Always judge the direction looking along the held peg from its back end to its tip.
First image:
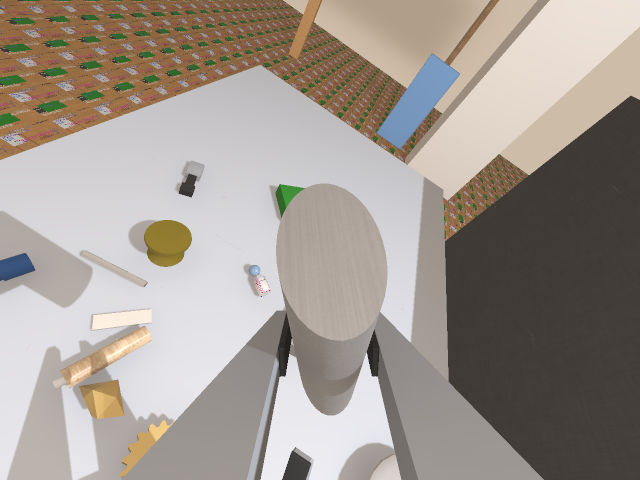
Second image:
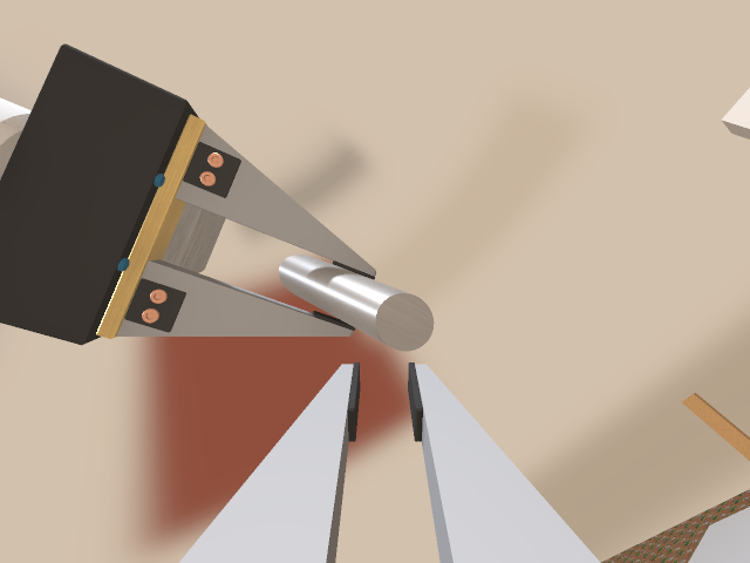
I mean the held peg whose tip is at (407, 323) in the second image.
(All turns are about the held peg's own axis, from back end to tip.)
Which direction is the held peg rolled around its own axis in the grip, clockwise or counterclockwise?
Counterclockwise
